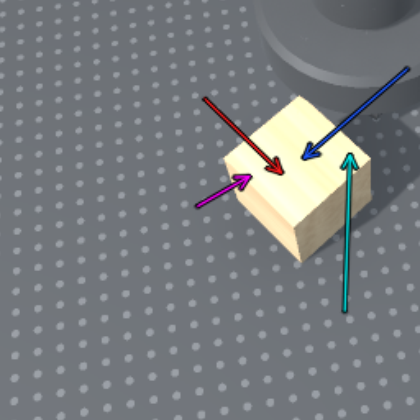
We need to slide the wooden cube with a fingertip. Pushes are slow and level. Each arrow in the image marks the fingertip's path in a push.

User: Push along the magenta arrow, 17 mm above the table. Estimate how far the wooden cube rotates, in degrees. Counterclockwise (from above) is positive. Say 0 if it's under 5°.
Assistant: -12

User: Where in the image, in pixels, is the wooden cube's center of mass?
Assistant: (300, 179)

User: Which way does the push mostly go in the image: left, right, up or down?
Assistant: right

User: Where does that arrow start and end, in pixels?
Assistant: From (197, 206) to (249, 176)
